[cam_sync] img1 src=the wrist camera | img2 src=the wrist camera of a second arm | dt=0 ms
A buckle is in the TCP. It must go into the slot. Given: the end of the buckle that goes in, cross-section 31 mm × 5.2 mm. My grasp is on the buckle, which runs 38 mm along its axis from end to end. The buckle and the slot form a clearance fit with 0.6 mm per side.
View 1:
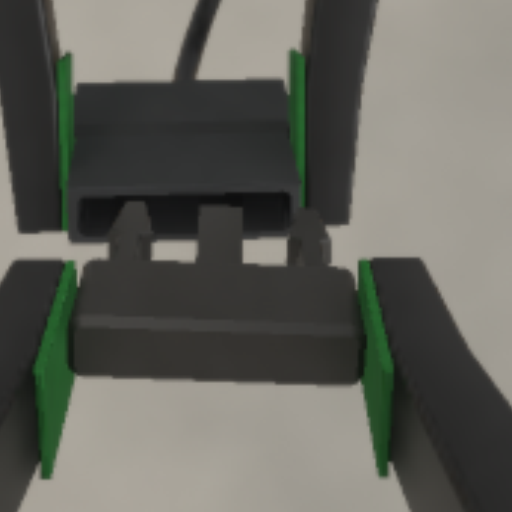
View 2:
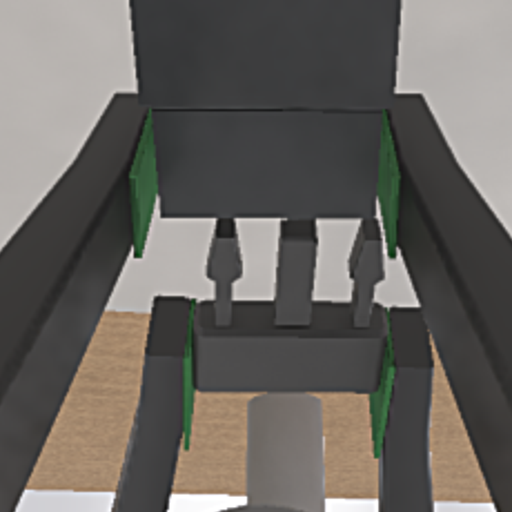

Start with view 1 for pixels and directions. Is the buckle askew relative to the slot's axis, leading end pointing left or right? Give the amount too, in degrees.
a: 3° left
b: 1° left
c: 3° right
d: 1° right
c
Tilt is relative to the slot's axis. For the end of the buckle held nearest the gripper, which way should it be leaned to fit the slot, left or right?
right
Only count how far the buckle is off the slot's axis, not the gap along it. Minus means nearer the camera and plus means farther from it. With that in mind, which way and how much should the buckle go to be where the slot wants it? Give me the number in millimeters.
+1 mm
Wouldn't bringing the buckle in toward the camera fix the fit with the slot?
No
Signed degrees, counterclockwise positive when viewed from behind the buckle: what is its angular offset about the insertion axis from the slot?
-3
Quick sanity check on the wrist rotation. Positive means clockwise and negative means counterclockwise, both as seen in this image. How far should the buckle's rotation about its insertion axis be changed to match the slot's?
-3°
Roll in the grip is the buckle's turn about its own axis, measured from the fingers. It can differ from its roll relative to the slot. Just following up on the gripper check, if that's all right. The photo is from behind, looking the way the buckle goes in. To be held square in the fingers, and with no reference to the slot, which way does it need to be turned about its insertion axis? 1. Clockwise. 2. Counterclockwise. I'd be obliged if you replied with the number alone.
2
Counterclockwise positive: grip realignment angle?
+3°
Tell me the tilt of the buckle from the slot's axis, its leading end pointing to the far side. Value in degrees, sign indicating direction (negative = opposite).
0
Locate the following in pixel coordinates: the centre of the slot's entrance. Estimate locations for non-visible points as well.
(184, 214)
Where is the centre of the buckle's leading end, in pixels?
(220, 221)
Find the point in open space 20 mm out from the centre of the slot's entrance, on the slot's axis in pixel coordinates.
(186, 274)
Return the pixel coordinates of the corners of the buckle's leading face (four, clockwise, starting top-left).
(125, 201), (317, 208), (315, 241), (124, 234)
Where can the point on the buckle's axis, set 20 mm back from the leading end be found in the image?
(218, 284)
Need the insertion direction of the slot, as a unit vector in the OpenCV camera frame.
[-0.05, -0.32, 0.94]
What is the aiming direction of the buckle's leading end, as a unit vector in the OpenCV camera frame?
[0.00, -0.32, 0.95]
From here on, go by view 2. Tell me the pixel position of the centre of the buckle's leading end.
(299, 228)
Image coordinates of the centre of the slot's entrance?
(268, 200)
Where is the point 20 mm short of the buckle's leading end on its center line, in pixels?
(291, 310)
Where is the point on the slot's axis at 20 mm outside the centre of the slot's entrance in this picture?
(269, 285)
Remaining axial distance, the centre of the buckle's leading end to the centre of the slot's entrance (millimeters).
5 mm
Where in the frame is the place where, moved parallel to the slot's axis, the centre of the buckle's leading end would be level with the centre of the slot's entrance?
(299, 204)
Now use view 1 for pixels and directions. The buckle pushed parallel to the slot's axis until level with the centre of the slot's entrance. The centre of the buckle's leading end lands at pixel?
(219, 206)
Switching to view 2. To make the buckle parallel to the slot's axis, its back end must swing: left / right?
Right
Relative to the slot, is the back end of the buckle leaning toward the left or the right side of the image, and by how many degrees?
Toward the left side, 3 degrees
